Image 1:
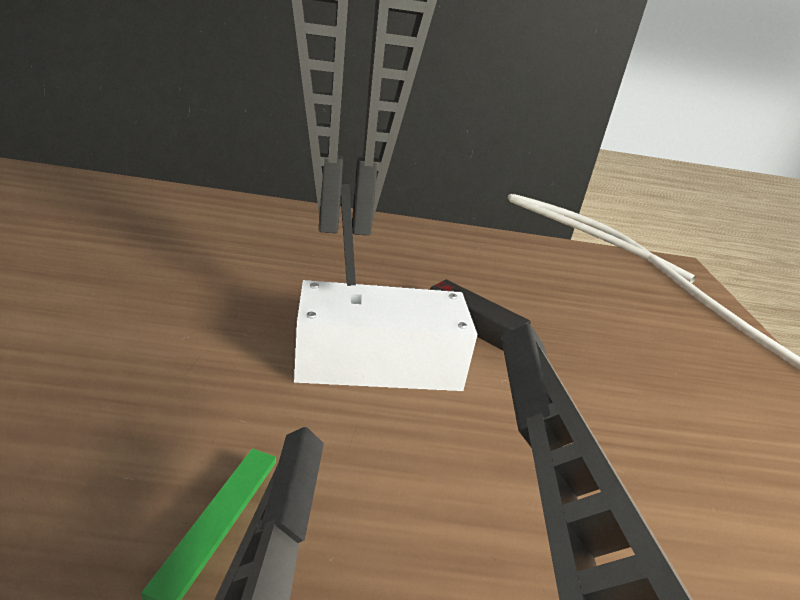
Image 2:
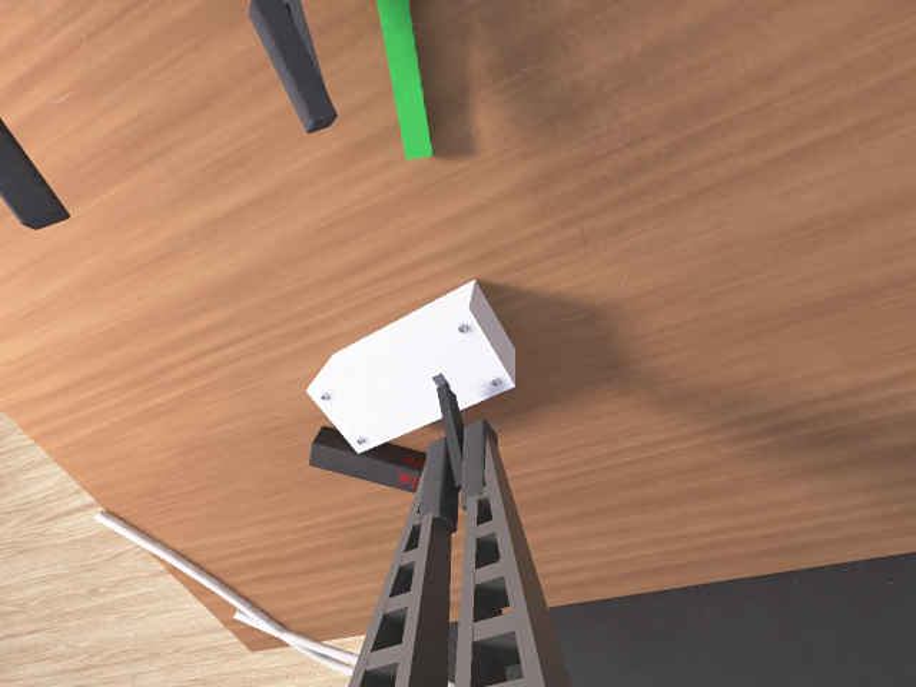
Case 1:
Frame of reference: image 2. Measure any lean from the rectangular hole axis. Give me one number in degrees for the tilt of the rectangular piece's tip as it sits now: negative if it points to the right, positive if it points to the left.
+17.6°
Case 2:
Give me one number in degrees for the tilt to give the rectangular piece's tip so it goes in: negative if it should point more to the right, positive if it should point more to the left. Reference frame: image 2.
-17.6°
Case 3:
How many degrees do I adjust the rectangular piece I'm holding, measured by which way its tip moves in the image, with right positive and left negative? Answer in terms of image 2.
17.6°
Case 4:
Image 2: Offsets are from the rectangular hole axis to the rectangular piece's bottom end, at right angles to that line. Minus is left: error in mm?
2.2 mm
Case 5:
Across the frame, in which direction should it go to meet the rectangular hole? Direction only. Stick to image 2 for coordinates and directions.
left
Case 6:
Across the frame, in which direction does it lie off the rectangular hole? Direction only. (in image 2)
right
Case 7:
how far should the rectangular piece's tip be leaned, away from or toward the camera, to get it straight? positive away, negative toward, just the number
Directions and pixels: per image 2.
+6.6°
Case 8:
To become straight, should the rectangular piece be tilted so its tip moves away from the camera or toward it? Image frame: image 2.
It should be tilted so its tip moves away from the camera.
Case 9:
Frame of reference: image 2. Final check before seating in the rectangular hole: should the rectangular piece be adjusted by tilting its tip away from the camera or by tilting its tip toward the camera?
It should be adjusted by tilting its tip 6.6° away from the camera.
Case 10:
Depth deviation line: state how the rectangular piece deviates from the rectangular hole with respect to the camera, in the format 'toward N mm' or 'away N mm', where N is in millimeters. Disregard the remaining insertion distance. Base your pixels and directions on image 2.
toward 2.0 mm
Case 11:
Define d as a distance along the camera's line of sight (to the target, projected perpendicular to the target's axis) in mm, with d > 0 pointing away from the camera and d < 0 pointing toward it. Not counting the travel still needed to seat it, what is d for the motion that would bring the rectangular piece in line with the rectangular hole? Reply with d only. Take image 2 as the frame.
2.0
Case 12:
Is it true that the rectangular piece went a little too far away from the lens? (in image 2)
No
